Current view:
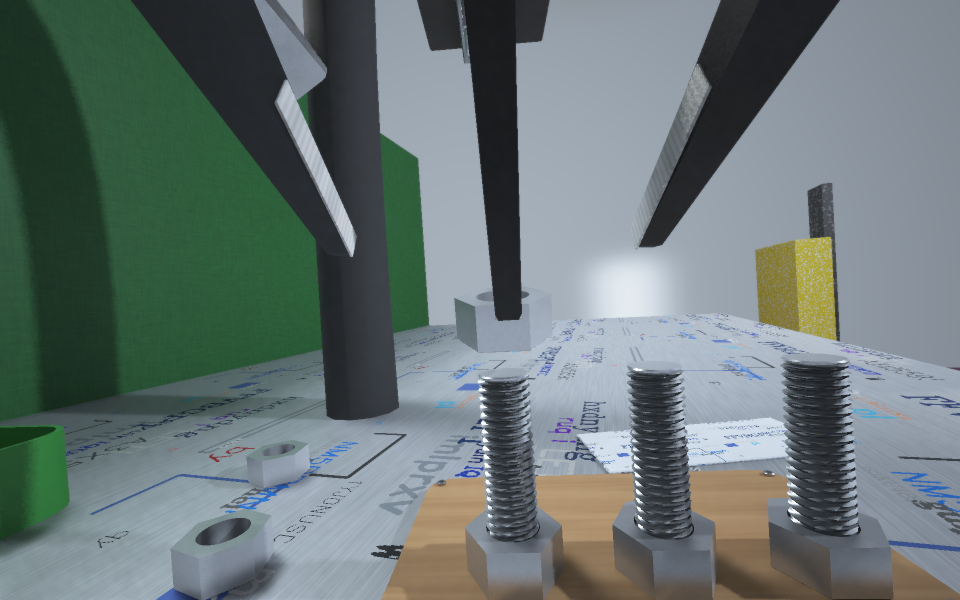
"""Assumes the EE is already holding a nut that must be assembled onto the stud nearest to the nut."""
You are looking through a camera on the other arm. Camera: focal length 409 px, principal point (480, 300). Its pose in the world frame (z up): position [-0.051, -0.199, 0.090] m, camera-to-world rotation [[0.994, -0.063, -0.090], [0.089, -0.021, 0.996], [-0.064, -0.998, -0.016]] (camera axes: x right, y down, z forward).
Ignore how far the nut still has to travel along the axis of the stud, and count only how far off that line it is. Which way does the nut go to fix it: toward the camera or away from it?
Toward the camera, 3.6 mm.
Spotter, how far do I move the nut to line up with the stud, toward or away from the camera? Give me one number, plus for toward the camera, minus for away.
+3.6 mm
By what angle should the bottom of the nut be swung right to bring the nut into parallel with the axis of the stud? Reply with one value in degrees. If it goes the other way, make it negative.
0.5
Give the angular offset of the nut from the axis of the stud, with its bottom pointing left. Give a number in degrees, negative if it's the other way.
0.5
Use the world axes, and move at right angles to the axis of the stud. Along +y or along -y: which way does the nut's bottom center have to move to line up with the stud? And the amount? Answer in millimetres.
-y, 3.6 mm
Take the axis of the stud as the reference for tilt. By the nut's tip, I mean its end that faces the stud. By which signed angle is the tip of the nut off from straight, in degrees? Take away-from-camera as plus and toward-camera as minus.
+11.6°
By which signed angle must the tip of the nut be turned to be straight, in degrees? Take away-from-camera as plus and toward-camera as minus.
-11.6°
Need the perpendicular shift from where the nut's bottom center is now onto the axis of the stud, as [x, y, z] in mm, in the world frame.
[-1.0, -3.6, 0.0]
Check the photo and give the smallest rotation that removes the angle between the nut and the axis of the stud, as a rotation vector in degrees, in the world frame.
[-12, -1, 0]
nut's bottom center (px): (504, 338)
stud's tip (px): (503, 372)
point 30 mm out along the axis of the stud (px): (496, 273)
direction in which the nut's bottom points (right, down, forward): [0.06, 0.97, 0.22]
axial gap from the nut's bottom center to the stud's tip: 10.0 mm
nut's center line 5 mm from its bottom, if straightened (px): (503, 322)
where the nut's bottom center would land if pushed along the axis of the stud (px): (506, 370)
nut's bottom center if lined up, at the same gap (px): (500, 339)
